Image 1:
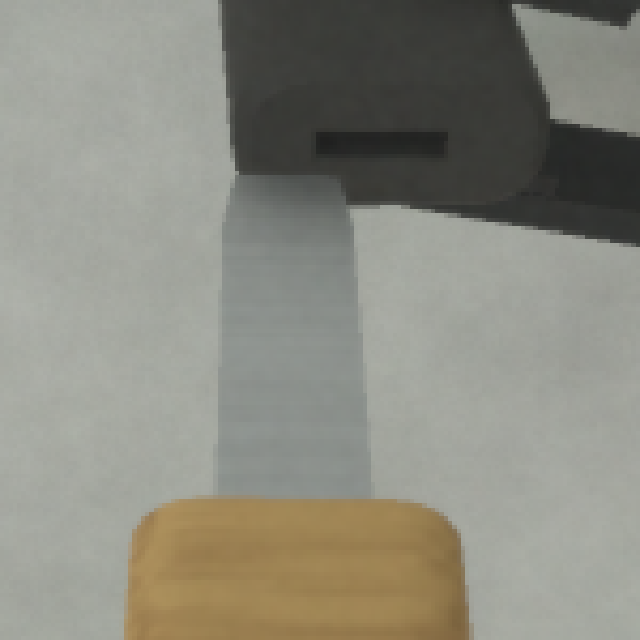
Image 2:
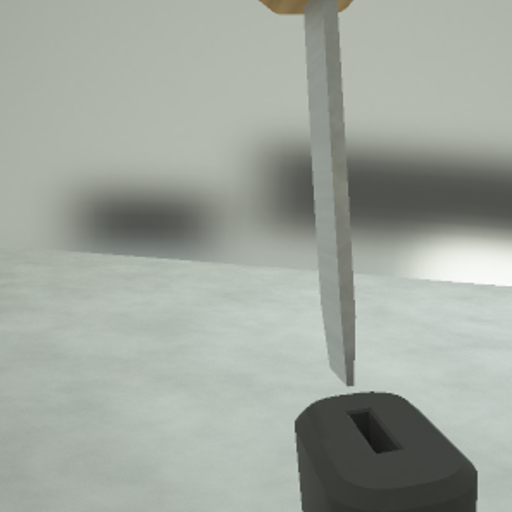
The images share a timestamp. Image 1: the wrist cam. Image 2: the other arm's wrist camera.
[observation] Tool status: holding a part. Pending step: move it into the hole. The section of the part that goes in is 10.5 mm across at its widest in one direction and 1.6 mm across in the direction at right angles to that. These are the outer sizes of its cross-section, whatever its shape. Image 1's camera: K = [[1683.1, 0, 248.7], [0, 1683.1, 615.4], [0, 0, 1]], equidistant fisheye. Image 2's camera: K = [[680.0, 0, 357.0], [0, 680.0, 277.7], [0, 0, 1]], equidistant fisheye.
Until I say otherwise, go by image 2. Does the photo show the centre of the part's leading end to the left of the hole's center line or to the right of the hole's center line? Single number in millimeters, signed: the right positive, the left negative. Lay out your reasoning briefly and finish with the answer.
Tip at (341, 376), hole at (372, 429)
Gap along the axis ≈ 3.4 mm
Pushed straight in, it lands at (342, 403)
Its miss has a component of 28.2 px to the left
Scale that way ≈ 8.89 px/mm
Offset = 28.2 / 8.89 = 3.2 mm
Answer: -3.2

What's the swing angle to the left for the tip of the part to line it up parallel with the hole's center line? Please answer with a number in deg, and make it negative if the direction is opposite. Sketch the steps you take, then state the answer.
Tip at (341, 376)
30 mm back along its center line: (325, 115)
If it were straight, that would be at (327, 114)
The difference has a component of 2.8 px to the left
At about 9.02 px/mm, that's 2.8 / 9.02 = 0.3 mm
Its rear end leans asin(0.3 / 30) = 1° that way, so its tip points to the right
Answer: +1

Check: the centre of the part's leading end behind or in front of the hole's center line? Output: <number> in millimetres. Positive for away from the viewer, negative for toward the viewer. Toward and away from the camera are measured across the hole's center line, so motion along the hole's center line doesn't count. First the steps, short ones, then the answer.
Image 2: tip at (341, 376), hole at (372, 429)
Image 1: tip at (286, 179), hole at (382, 145)
Let g be the gap along the axis, d the offset away from image 2's camera, and s the offset to the right in image 2
s ≈ -3.2 mm
In image 2 it looks 6.3 mm out along the axis: 0.92 g + 0.4 d + 0.01 s = 6.3
In image 1 it looks -8.5 mm across the axis (right is positive): -0.88 d + 0.47 s = -8.5
Solving: g = 3.4 mm, d = 8.0 mm
Answer: +8.0
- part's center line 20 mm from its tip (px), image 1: (289, 322)
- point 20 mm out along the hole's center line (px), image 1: (411, 282)
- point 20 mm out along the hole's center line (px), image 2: (364, 243)
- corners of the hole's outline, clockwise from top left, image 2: (348, 412), (368, 409), (400, 448), (376, 452)
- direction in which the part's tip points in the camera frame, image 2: [0.06, 0.99, 0.13]
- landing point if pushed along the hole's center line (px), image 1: (283, 157)

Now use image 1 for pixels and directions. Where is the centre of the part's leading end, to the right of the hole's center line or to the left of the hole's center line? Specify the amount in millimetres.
8.5 mm left

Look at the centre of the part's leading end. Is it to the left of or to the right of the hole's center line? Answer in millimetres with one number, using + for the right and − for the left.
-8.5
